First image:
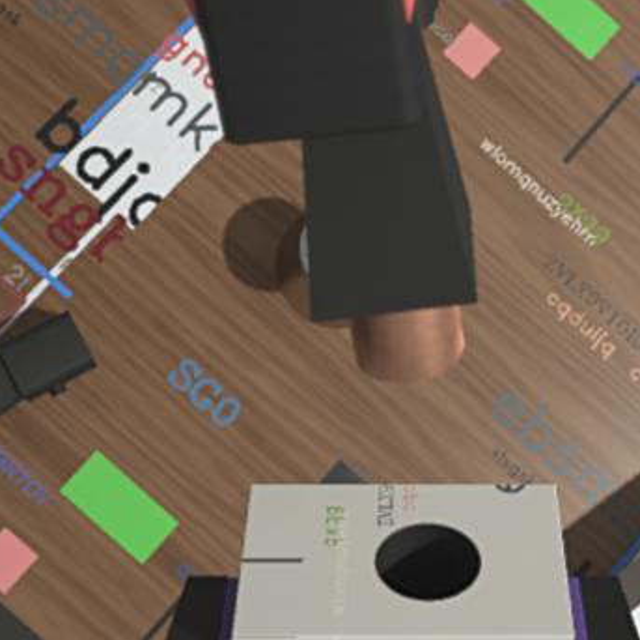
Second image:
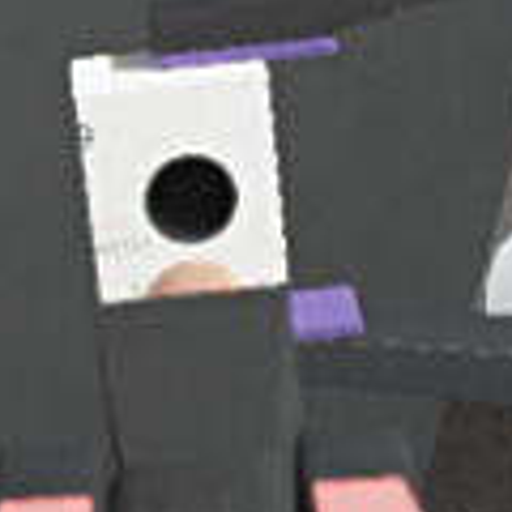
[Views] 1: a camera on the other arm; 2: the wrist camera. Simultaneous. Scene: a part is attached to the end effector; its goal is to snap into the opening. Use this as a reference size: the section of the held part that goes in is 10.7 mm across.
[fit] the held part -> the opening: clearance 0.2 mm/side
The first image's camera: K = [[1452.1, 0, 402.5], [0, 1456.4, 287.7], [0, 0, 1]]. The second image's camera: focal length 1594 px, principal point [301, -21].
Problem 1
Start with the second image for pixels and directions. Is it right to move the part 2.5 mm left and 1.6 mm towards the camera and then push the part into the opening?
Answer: No. That move goes the wrong way. Tilt the part's tail end 7 deg right and 7 deg towards the camera, pivoting on its leading end. Move the part 2.5 mm right and 1.6 mm towards the camera. Then push it straight in.
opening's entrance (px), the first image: [427, 561]
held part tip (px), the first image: [410, 354]
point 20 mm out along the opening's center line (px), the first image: [429, 417]
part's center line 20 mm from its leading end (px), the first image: [380, 170]
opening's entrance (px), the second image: [191, 199]
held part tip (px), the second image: [196, 302]
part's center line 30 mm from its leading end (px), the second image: [203, 487]
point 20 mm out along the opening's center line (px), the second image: [209, 260]
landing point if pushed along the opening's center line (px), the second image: [174, 217]
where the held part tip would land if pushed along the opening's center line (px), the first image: [409, 546]
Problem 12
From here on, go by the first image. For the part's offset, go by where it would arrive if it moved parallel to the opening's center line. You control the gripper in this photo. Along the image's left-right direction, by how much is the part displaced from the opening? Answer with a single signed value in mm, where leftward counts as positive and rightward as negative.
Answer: +2.0 mm
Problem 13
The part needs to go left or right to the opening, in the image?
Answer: Right
